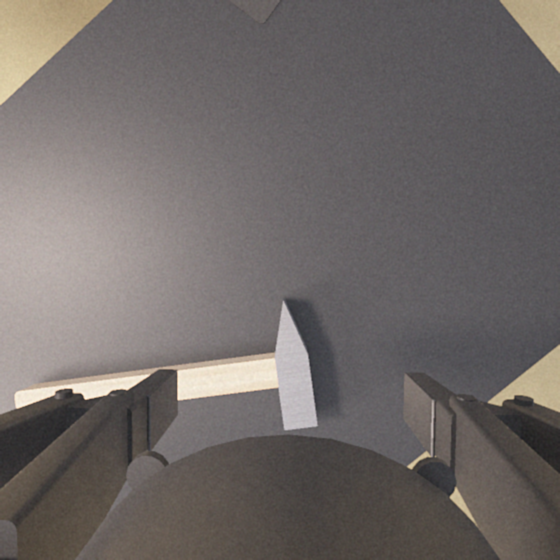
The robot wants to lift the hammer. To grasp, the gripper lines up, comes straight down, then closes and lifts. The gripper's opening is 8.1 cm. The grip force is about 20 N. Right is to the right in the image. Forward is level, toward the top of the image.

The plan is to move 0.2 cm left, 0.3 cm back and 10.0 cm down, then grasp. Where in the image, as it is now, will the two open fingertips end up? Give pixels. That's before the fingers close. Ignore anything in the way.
[222, 341] and [352, 342]

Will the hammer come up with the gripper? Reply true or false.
false

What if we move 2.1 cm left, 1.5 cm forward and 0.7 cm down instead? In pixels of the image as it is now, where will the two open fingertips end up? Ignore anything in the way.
[129, 347] and [343, 349]

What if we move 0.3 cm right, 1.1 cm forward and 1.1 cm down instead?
[193, 354] and [403, 357]
